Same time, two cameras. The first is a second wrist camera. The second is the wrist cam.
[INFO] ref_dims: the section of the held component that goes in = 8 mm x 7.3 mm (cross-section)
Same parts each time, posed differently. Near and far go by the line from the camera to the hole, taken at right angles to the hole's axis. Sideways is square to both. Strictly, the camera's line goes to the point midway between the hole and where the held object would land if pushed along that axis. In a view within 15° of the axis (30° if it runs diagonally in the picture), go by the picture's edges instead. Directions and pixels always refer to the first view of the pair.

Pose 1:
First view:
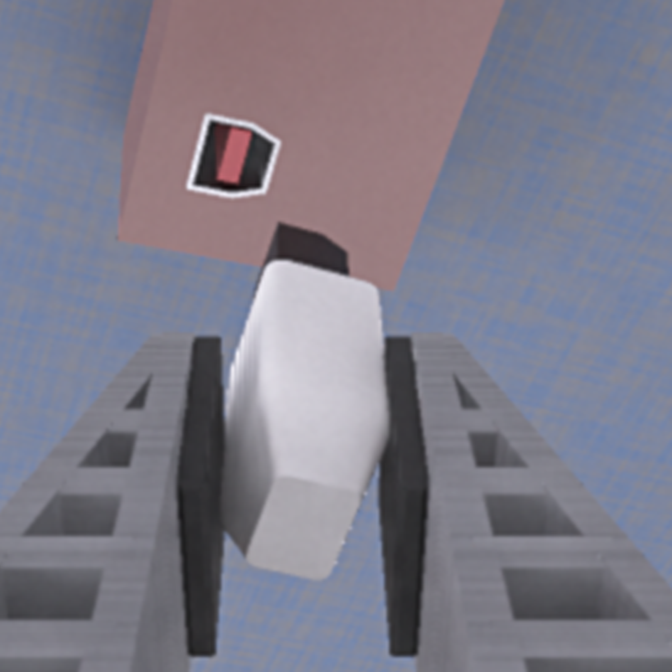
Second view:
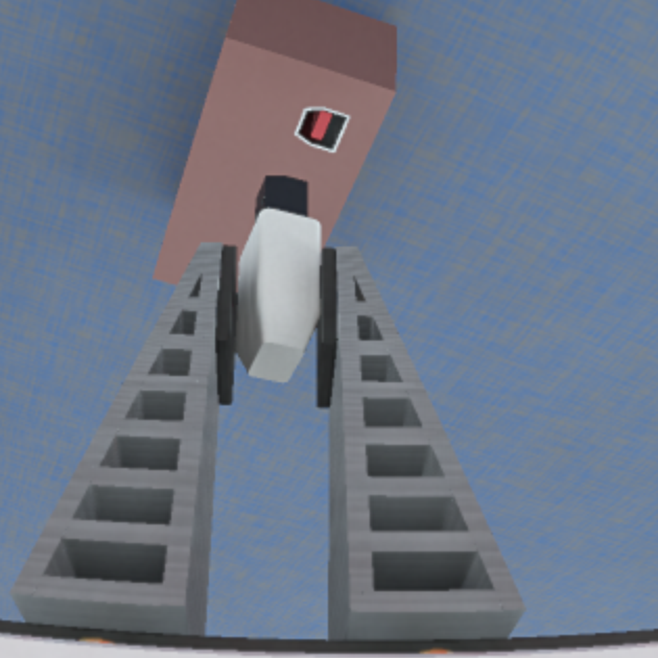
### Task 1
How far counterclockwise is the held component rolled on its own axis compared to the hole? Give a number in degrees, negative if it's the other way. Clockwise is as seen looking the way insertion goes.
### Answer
-1
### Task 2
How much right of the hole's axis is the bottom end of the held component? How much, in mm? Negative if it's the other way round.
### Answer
5
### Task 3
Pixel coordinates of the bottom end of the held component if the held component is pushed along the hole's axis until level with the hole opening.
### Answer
(285, 161)

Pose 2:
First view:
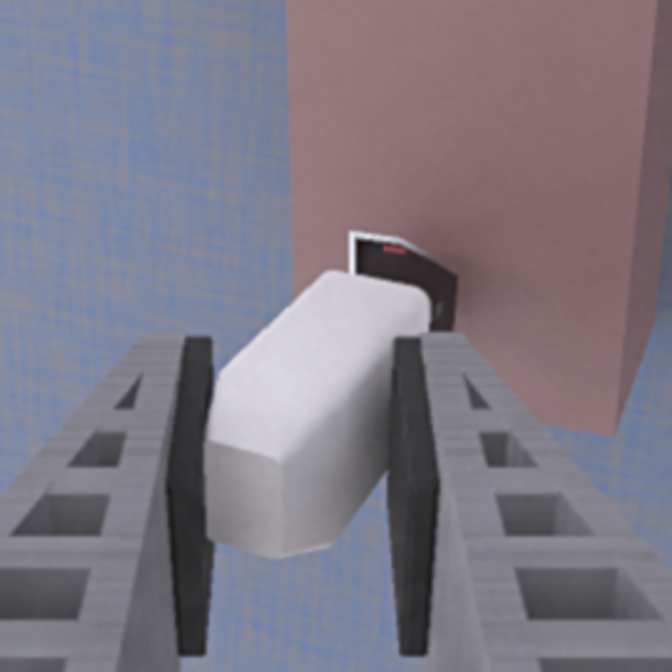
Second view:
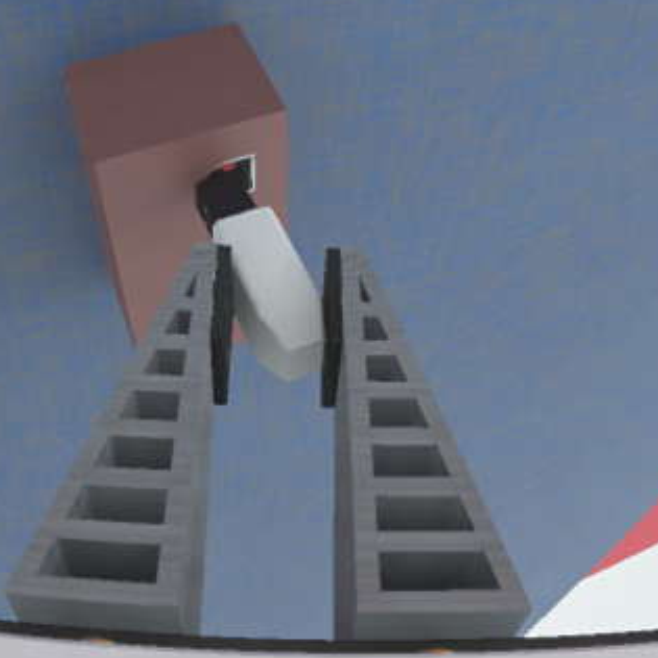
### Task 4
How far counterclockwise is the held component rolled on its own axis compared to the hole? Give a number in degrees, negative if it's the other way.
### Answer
-2
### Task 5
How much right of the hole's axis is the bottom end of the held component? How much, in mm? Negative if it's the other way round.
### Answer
3
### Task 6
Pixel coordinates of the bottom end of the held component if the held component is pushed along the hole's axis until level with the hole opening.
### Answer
(425, 288)

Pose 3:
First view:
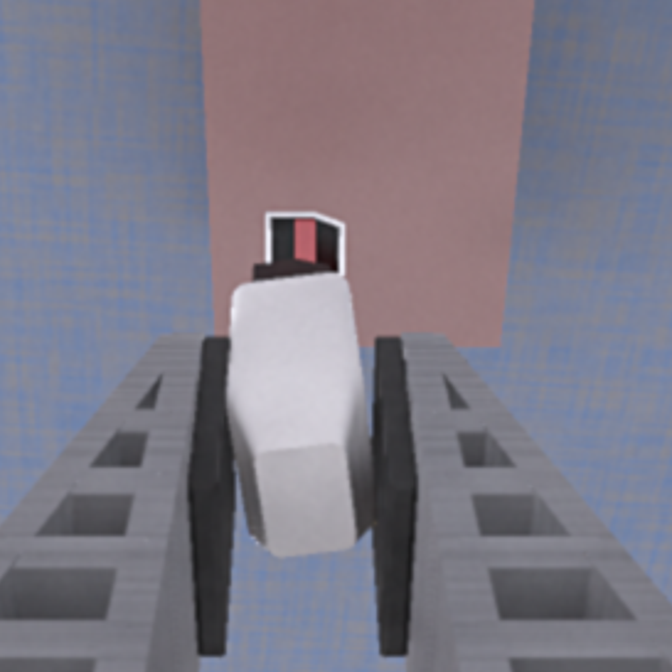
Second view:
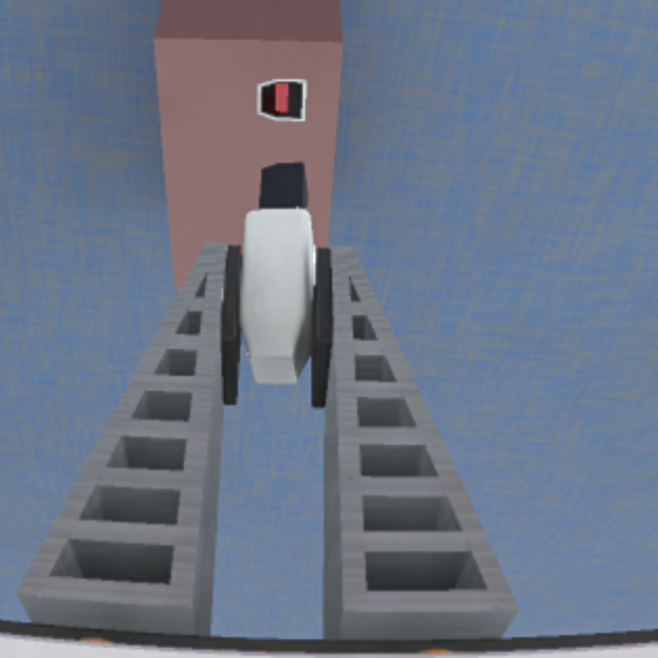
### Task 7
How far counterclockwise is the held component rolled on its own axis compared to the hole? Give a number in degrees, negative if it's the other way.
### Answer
7
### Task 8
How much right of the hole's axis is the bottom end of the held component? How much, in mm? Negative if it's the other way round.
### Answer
-1
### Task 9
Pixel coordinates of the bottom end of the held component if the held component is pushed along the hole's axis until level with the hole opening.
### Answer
(296, 216)

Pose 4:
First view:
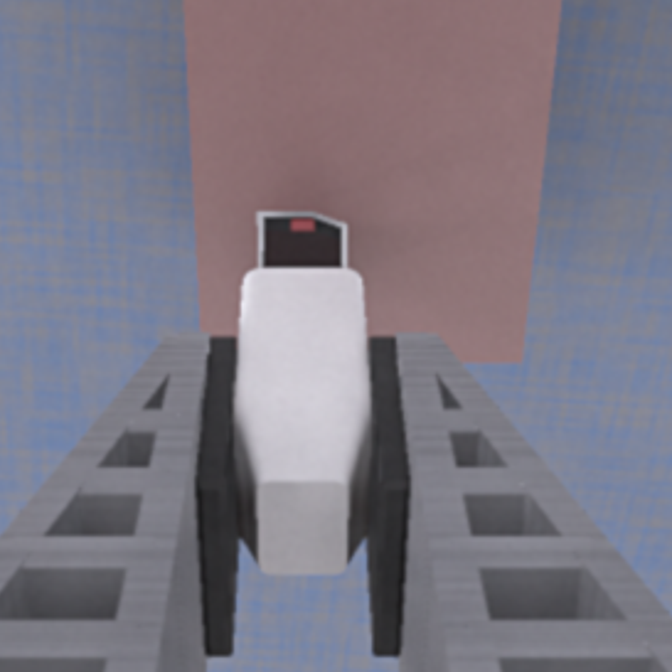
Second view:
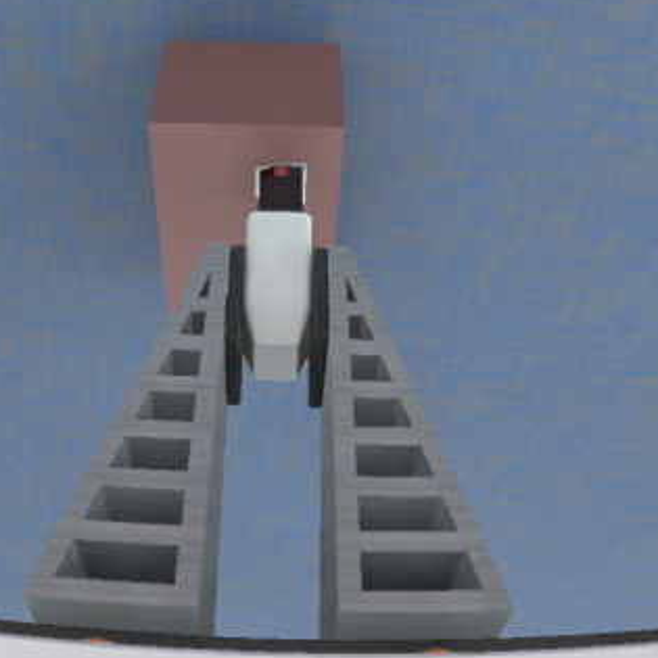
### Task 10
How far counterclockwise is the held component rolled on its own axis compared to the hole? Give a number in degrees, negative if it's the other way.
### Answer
0
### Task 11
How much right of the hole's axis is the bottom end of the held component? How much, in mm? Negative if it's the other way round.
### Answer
0
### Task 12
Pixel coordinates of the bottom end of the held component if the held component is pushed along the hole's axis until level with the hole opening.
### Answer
(302, 253)
